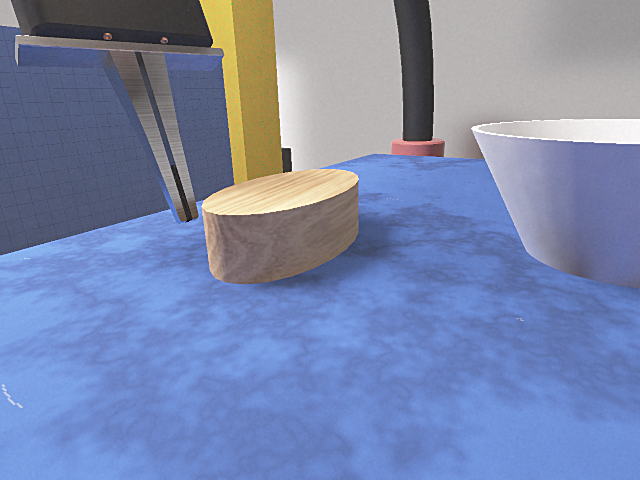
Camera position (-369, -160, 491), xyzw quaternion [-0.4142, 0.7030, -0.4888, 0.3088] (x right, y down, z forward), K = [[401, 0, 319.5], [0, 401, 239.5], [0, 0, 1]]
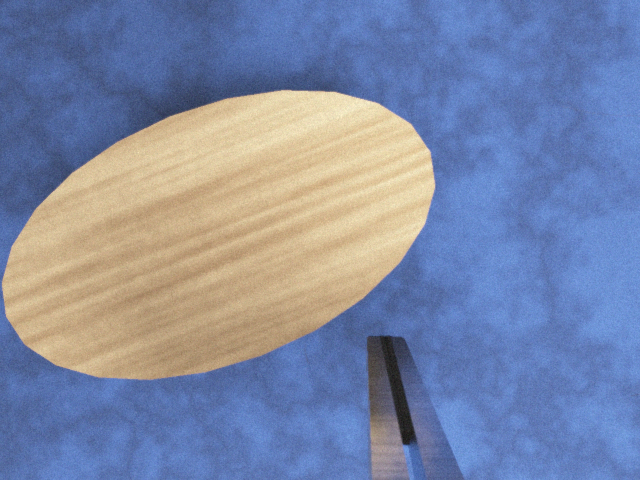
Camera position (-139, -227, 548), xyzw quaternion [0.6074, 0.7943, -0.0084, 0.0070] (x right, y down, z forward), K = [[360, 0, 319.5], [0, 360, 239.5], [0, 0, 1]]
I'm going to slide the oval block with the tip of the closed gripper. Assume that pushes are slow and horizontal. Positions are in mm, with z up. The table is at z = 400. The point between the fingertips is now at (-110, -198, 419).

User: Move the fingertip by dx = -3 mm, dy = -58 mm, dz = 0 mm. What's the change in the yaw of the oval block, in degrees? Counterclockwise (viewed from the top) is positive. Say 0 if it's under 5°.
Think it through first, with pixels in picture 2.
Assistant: The push goes from (384, 341) to (230, 290).
In picture 2, it goes mostly left.
The center of mass is at (232, 236).
The push's line passes below the center of mass.
Pushing left, below the center of mass, turns it clockwise.
Answer: -19

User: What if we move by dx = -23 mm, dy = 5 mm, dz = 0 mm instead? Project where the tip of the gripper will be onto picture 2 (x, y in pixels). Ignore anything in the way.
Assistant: (413, 283)
